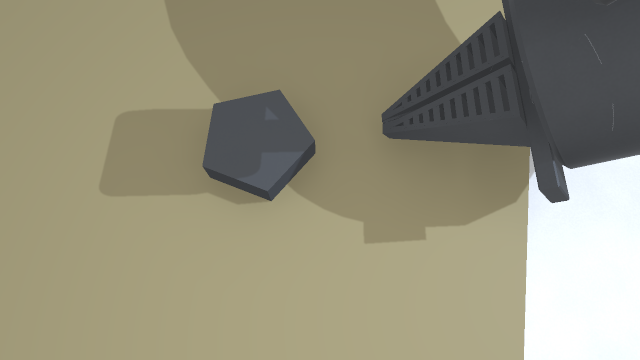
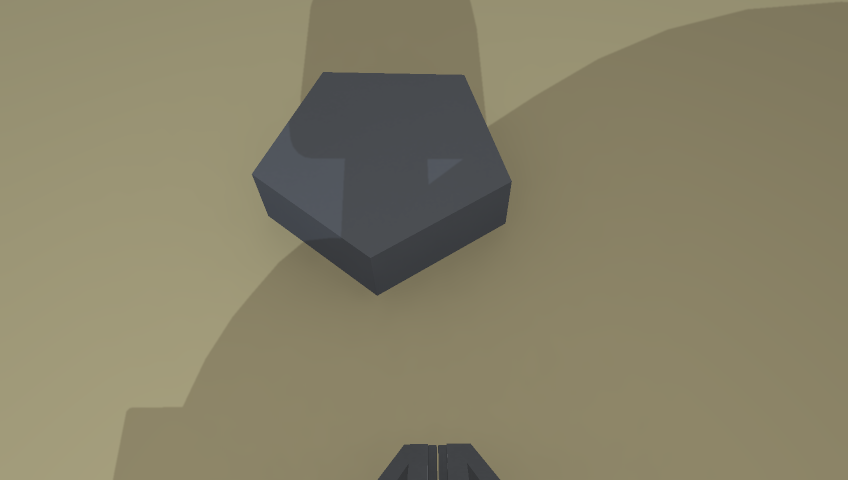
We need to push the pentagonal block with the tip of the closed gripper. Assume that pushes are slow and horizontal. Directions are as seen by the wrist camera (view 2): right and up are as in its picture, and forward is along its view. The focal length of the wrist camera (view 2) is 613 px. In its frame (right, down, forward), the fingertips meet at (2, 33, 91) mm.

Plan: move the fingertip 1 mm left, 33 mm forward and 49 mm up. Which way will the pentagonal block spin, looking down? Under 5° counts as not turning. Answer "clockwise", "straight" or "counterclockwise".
counterclockwise

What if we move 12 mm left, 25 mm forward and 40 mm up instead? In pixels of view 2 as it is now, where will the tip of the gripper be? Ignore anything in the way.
(370, 204)

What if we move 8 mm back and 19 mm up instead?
(439, 345)

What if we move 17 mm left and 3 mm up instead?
(324, 440)
